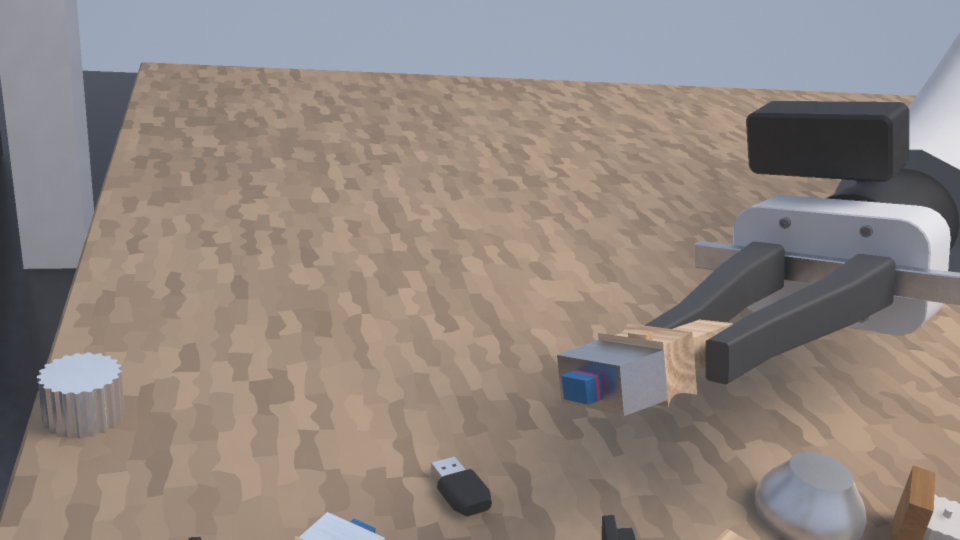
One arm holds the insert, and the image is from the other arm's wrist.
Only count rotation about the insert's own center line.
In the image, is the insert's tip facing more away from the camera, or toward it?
Toward

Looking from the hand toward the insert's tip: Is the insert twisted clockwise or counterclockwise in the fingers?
Clockwise
